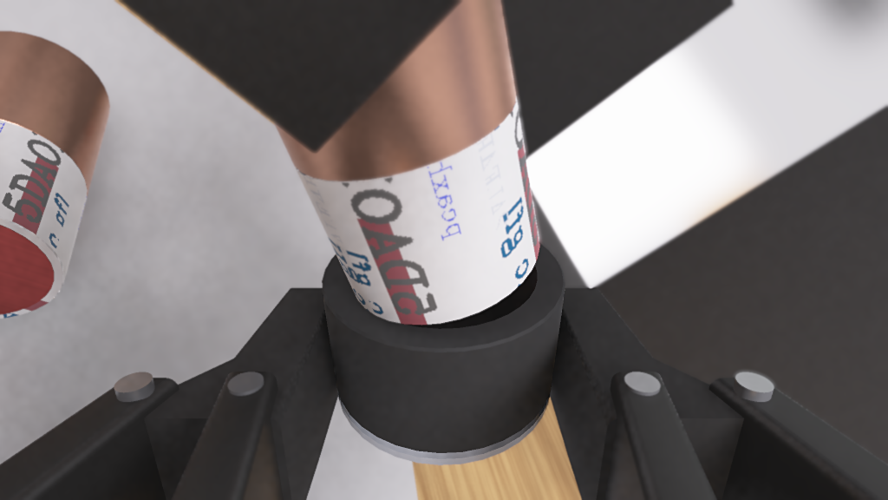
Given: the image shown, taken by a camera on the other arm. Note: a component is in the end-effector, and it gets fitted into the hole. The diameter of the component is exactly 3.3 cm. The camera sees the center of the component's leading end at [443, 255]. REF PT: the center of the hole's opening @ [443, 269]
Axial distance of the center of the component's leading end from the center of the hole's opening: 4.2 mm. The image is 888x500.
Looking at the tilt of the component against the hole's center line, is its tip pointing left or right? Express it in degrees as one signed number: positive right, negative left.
13

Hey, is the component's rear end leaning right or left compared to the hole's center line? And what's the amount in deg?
13° left

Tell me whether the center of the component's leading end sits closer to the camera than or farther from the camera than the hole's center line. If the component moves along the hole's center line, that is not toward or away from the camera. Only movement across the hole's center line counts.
closer

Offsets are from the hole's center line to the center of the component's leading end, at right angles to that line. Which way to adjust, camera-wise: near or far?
Far.

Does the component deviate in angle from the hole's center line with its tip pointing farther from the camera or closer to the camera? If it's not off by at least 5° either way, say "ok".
farther

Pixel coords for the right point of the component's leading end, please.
[538, 236]

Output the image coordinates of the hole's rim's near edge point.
[443, 328]

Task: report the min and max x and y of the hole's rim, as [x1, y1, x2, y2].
[349, 226, 537, 328]

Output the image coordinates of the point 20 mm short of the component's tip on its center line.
[412, 153]

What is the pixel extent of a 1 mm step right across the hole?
5.5

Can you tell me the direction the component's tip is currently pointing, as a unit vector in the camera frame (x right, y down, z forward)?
[0.24, 0.77, 0.59]

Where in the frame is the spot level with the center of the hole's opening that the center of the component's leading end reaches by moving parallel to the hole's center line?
[443, 275]
